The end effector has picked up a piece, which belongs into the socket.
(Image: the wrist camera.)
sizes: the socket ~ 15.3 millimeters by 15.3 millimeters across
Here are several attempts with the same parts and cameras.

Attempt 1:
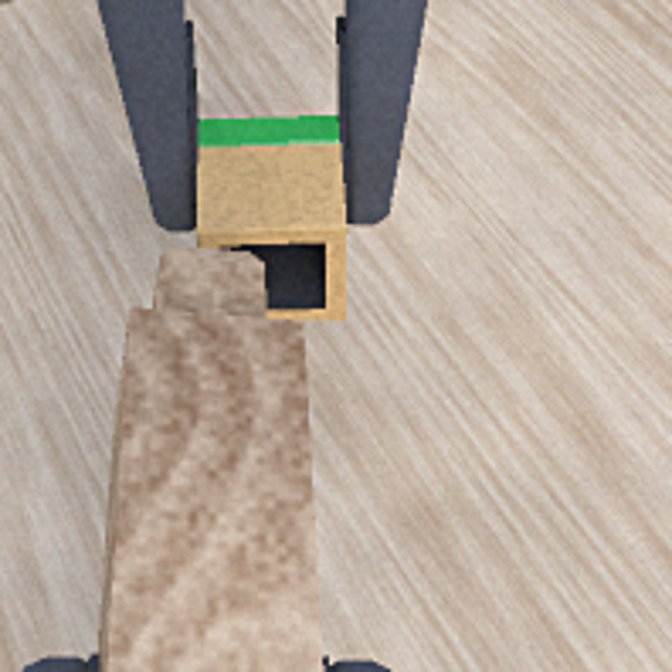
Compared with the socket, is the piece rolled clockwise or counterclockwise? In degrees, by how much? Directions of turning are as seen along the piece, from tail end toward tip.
11 degrees clockwise
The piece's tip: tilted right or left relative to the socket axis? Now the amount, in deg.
0 degrees
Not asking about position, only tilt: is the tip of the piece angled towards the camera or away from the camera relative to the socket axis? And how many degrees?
0 degrees
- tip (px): (206, 273)

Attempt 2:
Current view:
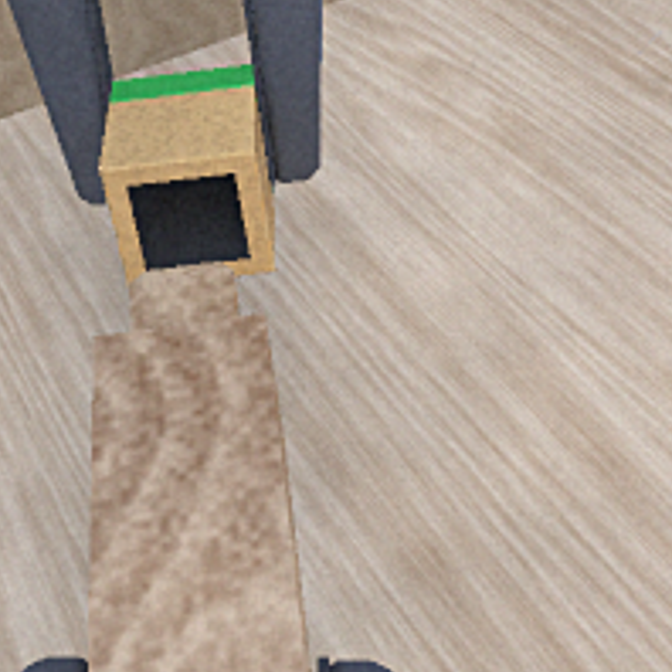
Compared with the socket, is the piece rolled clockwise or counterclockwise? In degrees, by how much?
2 degrees clockwise
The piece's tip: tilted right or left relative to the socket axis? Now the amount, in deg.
5 degrees left
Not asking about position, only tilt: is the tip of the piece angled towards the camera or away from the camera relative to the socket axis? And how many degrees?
6 degrees towards
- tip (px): (187, 292)

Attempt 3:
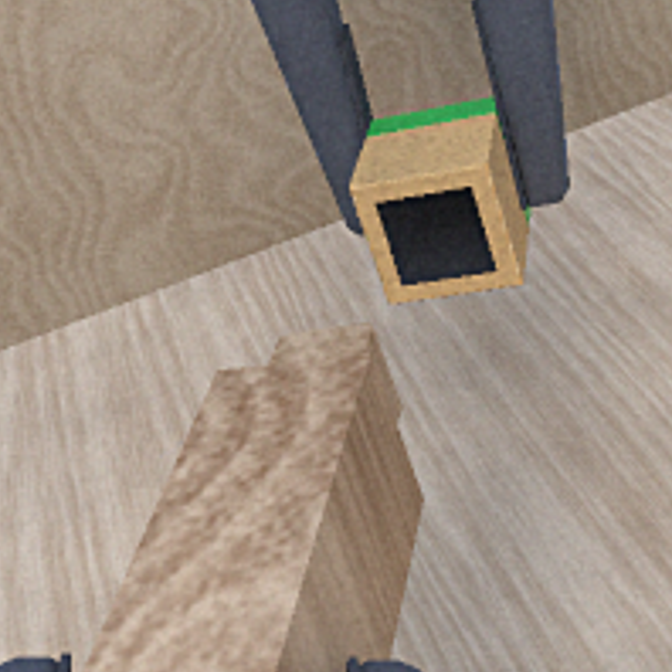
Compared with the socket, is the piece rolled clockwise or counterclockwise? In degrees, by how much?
0 degrees
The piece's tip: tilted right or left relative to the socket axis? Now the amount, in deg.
1 degree right
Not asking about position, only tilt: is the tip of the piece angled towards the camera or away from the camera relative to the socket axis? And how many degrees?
2 degrees towards
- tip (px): (345, 356)

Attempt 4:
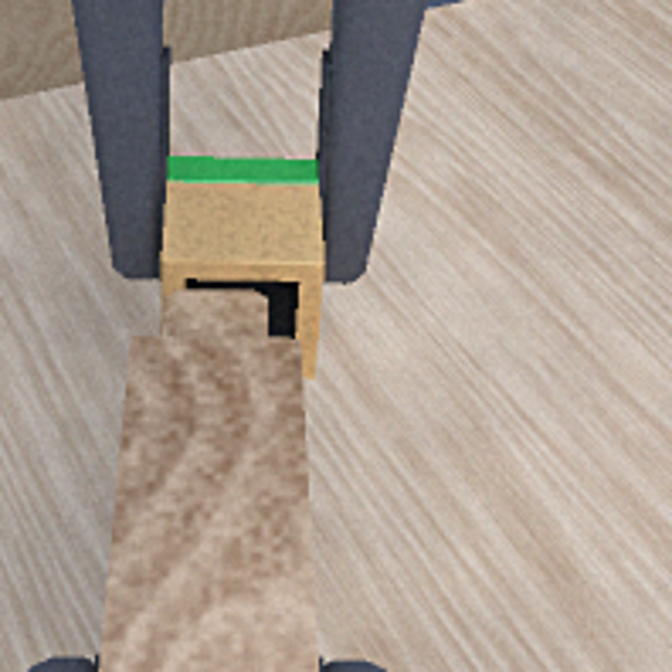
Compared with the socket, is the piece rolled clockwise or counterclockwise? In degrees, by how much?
0 degrees
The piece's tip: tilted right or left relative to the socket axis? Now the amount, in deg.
0 degrees
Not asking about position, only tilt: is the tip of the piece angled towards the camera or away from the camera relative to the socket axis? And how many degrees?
0 degrees
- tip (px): (215, 317)

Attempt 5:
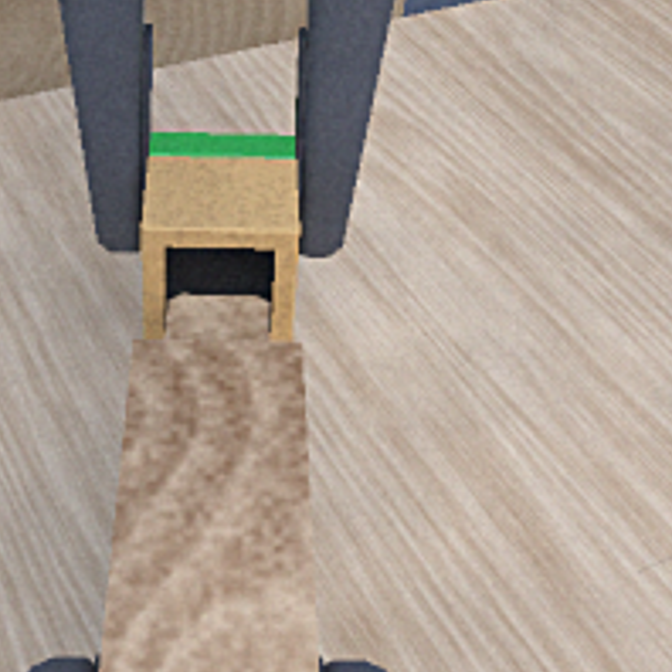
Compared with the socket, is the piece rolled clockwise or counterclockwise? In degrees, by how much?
0 degrees
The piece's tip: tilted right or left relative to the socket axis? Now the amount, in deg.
0 degrees
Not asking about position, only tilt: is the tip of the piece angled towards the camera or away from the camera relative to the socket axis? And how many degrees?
0 degrees
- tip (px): (218, 323)
